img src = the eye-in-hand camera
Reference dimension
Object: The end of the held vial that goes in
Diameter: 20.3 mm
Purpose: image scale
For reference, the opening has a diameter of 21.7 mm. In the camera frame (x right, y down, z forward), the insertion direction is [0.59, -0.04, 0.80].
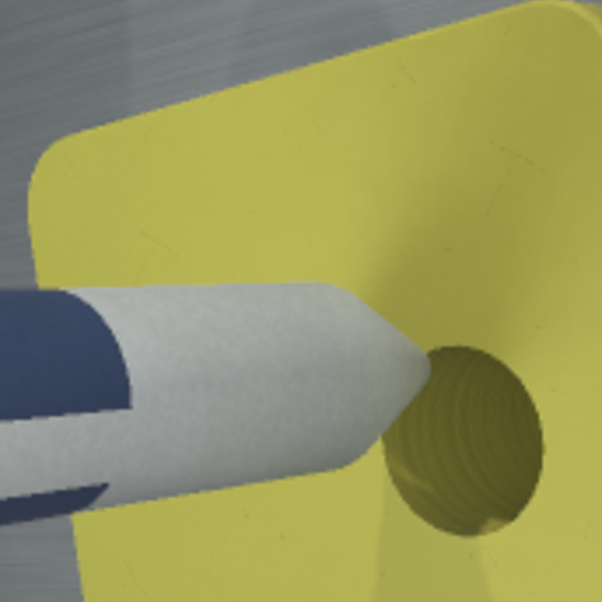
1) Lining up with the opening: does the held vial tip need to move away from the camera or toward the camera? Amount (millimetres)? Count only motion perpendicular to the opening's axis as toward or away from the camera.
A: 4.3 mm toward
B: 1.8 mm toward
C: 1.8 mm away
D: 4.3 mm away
A
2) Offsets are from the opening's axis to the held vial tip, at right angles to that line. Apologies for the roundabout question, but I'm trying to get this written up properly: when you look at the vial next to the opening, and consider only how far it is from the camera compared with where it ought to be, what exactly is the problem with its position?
It's too far from the camera
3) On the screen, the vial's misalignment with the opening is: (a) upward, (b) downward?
(a) upward
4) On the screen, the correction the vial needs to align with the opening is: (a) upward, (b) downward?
(b) downward
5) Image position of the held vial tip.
[412, 367]
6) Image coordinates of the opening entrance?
[460, 441]
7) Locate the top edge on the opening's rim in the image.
[441, 347]
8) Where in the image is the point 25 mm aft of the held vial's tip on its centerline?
[276, 380]
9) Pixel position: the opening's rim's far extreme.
[383, 454]
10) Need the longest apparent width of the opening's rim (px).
193
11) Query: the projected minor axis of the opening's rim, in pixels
159
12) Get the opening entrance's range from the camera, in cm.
20.6 cm
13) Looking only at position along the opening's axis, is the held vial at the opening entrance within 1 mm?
yes
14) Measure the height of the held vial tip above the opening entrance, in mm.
0.2
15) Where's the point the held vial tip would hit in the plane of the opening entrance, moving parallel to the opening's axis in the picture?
[413, 367]
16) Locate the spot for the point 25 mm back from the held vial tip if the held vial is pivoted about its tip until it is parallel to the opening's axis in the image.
[277, 389]
